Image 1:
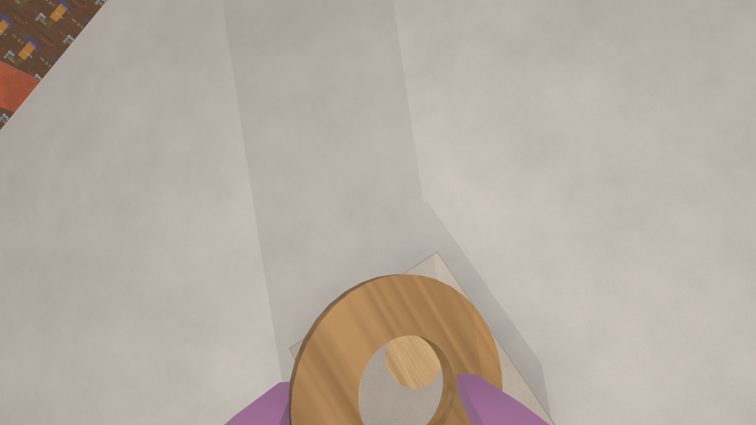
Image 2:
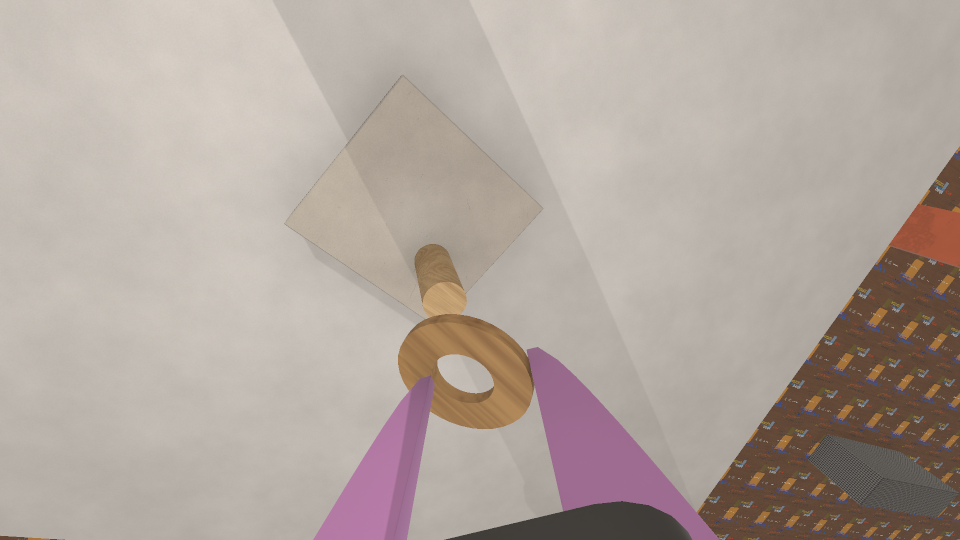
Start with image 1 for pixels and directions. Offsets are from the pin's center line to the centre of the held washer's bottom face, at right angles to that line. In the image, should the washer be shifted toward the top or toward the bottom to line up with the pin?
Toward the bottom

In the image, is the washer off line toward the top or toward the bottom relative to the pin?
Toward the top

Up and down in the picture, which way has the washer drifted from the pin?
Up

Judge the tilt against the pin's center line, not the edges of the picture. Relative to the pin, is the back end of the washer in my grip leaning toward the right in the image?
Yes

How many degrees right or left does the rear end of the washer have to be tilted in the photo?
29° left.
